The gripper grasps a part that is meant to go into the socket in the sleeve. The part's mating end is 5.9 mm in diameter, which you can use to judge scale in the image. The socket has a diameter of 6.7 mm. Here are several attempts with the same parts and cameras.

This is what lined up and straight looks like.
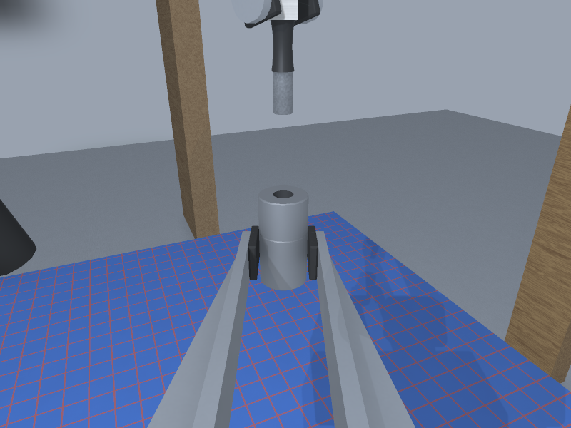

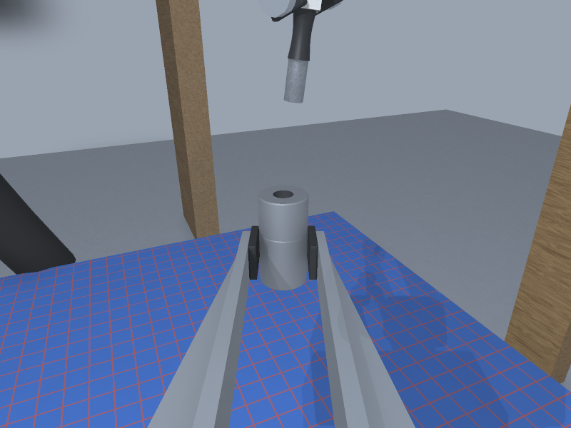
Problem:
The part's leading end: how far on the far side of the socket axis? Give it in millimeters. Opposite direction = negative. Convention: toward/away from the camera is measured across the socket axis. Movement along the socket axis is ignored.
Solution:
3.7
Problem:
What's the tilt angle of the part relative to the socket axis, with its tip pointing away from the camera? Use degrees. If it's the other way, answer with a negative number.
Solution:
-2
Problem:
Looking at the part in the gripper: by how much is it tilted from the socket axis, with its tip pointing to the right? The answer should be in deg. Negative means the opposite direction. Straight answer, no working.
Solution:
-7
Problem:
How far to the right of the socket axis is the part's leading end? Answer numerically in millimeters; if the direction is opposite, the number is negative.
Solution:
3.1
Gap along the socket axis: 28.8 mm

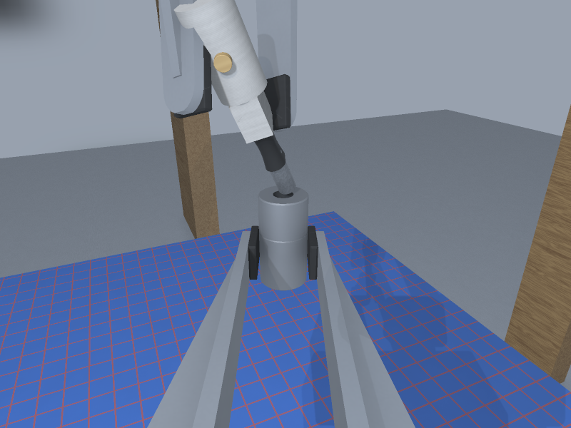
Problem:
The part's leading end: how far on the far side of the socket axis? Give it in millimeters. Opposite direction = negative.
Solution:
1.0
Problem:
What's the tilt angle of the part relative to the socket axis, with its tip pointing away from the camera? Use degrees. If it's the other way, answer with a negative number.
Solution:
21
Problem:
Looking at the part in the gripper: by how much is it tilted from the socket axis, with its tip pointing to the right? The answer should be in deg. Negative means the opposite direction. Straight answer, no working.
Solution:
19
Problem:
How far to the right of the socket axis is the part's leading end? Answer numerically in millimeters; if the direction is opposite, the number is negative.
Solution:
1.4
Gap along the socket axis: 1.7 mm

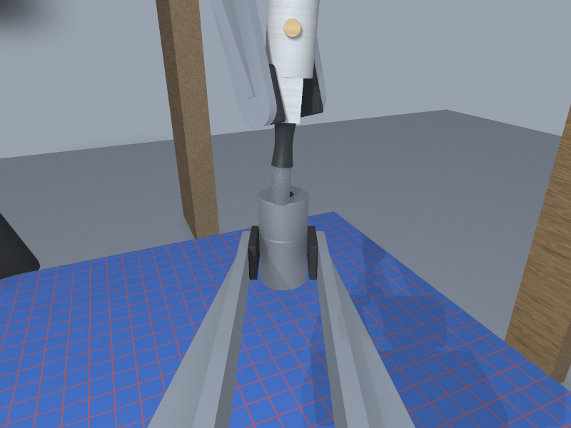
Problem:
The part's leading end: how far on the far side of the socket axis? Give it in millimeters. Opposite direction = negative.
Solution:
-7.1
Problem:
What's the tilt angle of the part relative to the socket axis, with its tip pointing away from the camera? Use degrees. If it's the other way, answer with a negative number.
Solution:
-4
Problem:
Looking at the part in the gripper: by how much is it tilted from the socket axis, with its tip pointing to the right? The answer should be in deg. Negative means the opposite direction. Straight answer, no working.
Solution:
-4
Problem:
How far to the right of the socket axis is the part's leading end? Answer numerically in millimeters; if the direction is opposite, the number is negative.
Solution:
-1.2
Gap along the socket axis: 0.4 mm

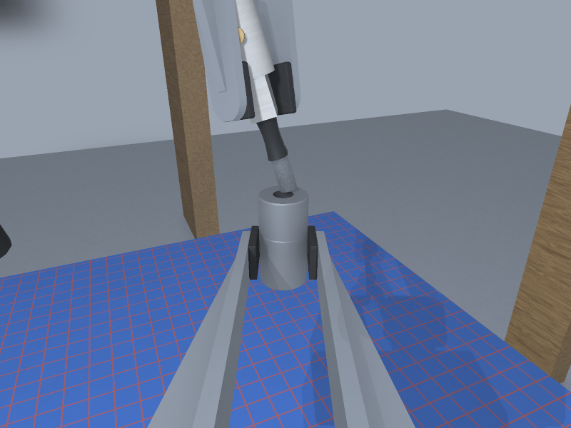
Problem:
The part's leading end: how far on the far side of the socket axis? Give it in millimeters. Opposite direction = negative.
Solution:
2.5
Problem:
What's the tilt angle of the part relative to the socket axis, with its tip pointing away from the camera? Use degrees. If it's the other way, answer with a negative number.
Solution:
1
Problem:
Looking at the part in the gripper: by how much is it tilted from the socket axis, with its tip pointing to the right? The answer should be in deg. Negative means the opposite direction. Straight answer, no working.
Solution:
17
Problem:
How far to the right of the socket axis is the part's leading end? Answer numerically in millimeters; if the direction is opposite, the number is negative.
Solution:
1.8
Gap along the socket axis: 1.0 mm
